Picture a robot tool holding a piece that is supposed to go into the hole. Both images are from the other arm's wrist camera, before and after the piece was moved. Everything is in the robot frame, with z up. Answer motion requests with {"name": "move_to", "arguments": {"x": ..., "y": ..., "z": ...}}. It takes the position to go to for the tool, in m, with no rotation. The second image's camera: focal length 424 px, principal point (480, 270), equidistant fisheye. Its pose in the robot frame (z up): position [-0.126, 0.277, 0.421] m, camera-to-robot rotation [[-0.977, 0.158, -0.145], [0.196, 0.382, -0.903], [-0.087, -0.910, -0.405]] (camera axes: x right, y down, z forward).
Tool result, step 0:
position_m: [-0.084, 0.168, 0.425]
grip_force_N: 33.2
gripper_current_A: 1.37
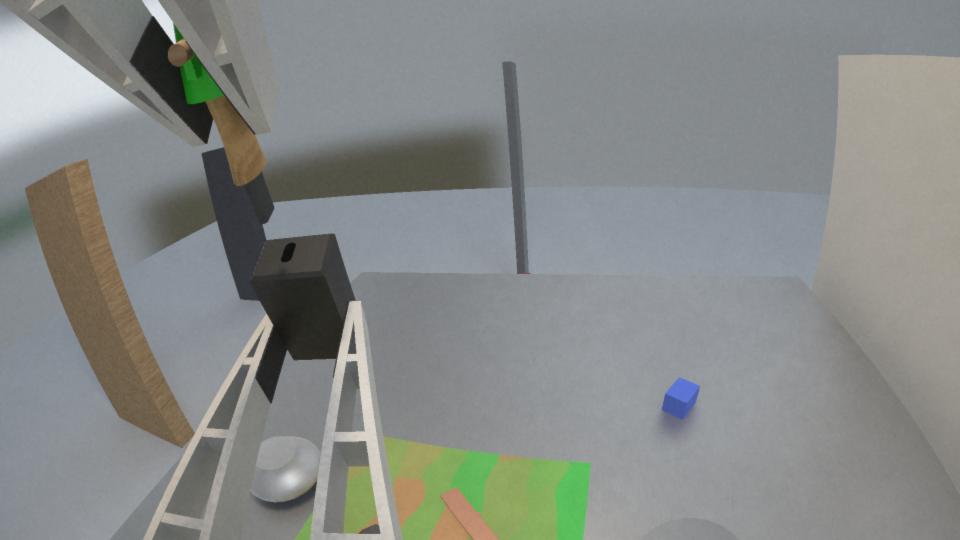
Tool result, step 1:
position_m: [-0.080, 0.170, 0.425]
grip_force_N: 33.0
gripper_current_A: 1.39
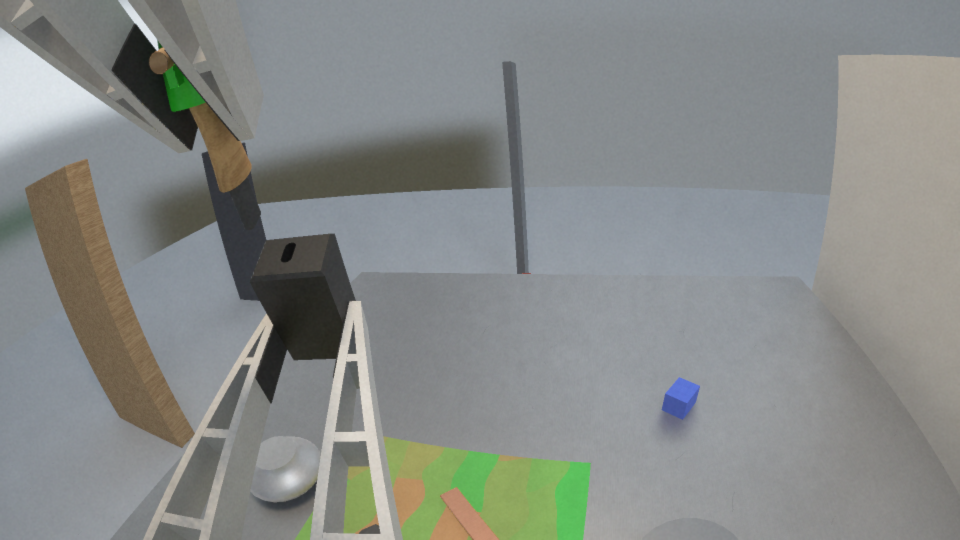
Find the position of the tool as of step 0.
[-0.084, 0.168, 0.425]
